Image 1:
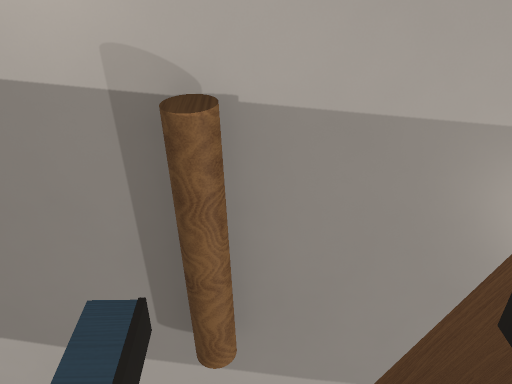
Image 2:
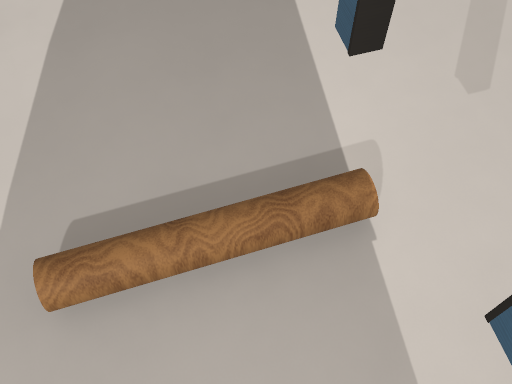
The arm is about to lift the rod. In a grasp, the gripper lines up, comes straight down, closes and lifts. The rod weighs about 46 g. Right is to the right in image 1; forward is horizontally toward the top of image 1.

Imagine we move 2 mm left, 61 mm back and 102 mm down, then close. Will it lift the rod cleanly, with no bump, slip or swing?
No
